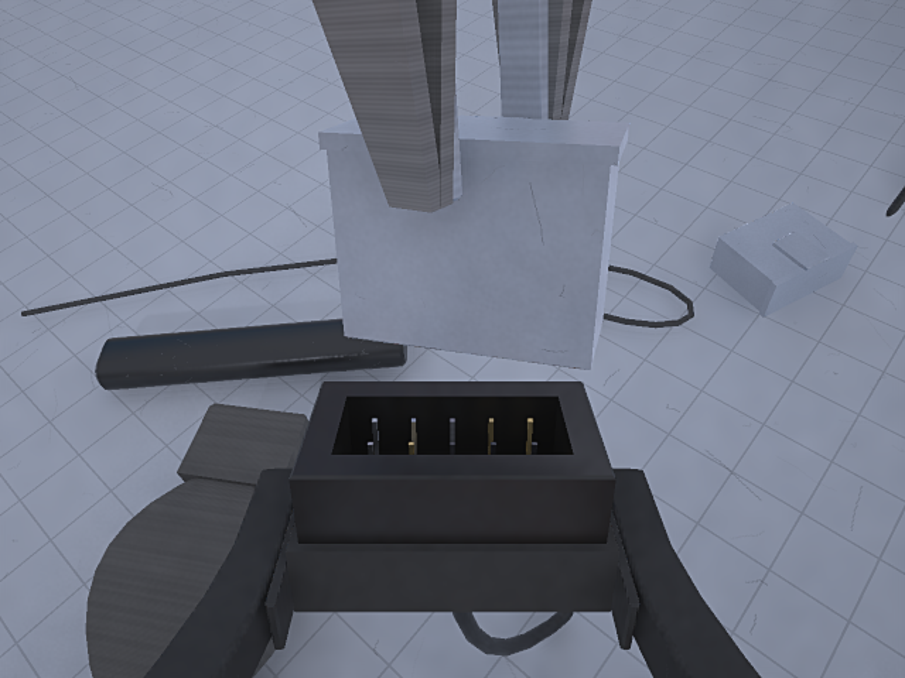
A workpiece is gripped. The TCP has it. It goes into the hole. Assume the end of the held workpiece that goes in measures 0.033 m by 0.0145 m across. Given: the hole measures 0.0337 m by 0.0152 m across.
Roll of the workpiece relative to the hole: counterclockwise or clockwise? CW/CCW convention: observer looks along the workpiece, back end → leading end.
Clockwise
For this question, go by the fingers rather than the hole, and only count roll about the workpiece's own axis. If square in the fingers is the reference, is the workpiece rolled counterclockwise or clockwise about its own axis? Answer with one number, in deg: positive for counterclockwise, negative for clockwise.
18
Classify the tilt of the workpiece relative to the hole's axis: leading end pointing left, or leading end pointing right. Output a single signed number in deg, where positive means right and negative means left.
1
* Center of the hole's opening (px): [452, 423]
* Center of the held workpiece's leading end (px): [476, 329]
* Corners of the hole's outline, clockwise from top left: [346, 396], [558, 396], [573, 454], [331, 454]
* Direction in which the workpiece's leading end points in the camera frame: [0.01, 0.89, 0.46]
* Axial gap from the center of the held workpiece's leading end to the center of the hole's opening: 15.6 mm
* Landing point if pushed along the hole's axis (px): [474, 423]
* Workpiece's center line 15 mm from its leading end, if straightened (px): [478, 225]
